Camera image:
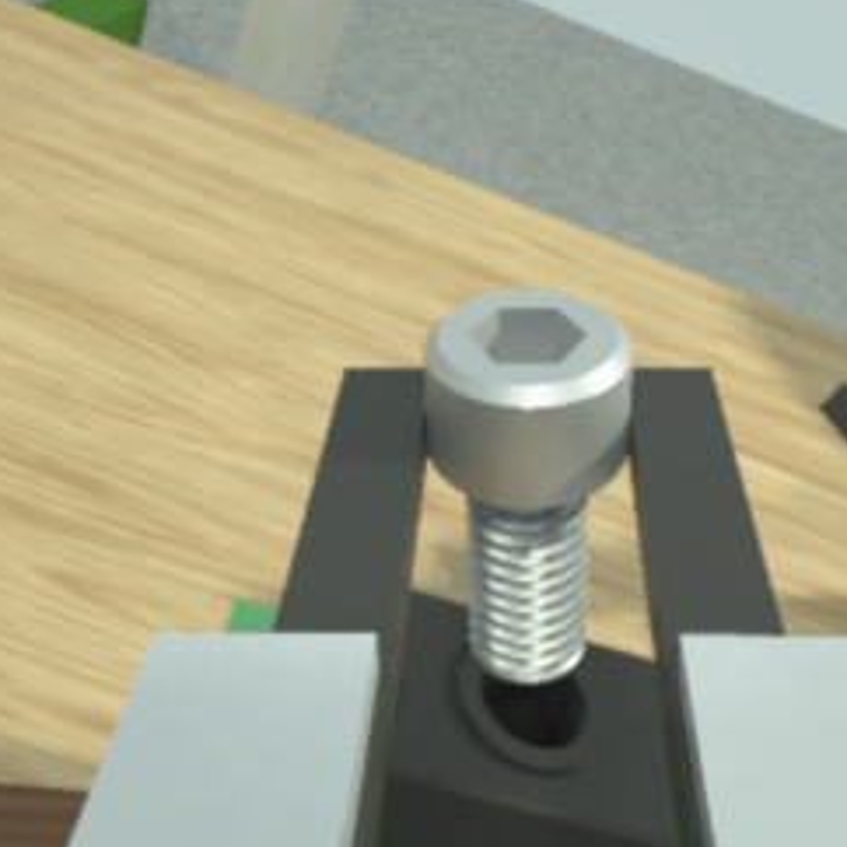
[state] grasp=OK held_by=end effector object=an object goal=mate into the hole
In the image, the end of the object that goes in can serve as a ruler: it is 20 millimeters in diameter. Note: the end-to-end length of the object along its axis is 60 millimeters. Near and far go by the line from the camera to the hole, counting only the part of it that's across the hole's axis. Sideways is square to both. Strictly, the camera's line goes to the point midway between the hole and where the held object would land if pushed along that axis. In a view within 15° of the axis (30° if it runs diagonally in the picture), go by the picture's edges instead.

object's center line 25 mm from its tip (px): (527, 521)
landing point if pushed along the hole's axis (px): (489, 712)
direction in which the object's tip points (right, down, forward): [0.01, 0.92, 0.39]
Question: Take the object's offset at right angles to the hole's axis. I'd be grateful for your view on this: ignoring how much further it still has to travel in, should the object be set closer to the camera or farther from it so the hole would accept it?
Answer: farther
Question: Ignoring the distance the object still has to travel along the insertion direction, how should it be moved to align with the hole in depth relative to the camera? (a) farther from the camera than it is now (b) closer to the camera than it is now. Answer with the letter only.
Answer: a
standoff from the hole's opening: 19 mm
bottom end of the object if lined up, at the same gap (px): (573, 624)
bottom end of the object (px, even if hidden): (527, 639)
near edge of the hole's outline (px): (512, 737)
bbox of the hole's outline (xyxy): [479, 646, 588, 749]
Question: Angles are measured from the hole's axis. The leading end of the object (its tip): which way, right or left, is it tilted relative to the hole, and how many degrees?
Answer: Right, 20.0°
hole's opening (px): (534, 695)
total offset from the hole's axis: 11 mm
